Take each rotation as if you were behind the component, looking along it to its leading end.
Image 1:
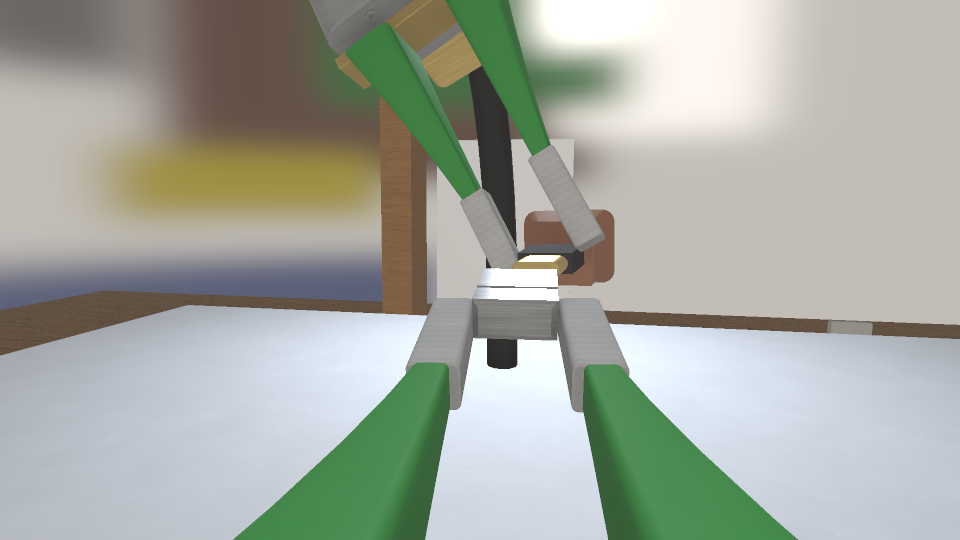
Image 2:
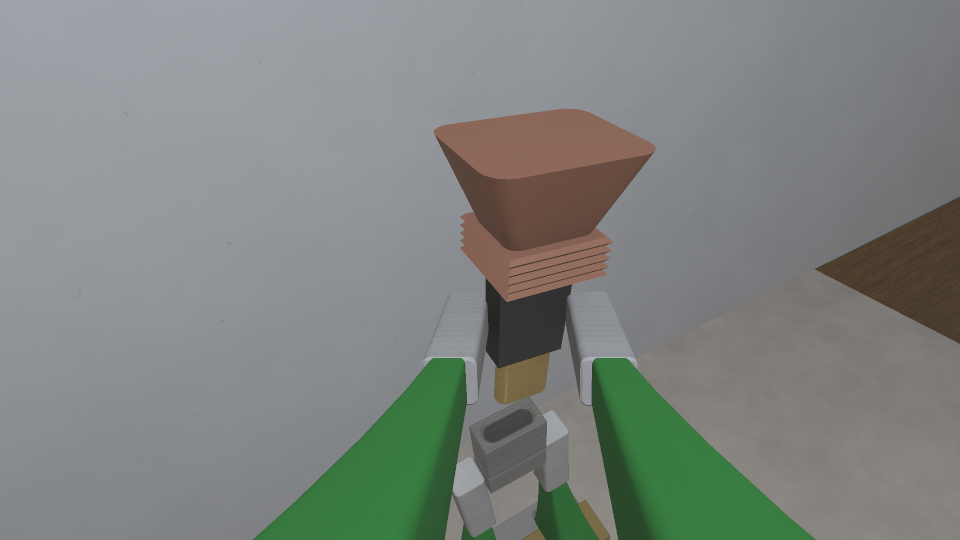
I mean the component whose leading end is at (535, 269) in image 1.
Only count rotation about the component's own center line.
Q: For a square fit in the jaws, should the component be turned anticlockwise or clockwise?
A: clockwise
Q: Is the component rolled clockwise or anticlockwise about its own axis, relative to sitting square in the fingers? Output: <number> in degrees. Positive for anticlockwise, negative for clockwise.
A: +29
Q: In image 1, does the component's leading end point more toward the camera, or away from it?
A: toward
